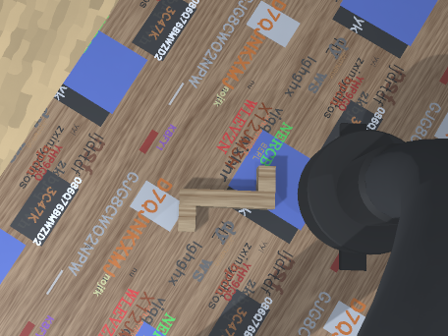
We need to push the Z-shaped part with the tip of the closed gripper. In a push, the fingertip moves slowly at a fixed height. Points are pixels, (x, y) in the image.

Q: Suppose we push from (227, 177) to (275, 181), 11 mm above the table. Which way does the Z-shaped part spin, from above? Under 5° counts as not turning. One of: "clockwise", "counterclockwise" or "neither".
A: clockwise
